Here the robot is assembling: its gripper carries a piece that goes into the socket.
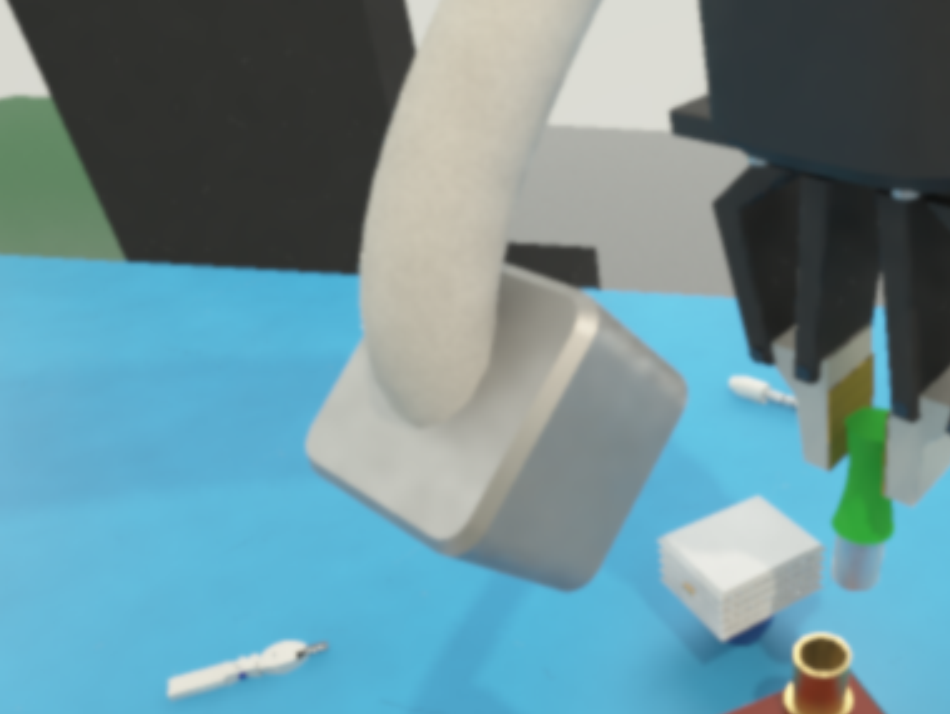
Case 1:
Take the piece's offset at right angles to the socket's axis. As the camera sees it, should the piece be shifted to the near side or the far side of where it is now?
the near side
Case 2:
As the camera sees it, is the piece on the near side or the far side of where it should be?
the far side
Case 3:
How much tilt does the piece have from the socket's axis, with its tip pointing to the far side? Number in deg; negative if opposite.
-1
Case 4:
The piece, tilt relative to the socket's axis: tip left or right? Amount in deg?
Left, 2 degrees
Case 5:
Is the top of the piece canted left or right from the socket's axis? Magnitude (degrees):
Right, 2 degrees
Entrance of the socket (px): (822, 654)
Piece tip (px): (854, 576)
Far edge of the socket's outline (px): (824, 636)
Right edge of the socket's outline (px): (847, 657)
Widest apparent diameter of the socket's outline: 49 px
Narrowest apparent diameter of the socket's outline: 36 px
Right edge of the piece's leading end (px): (877, 579)
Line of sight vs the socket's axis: 44 degrees
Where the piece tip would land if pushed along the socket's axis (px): (848, 630)
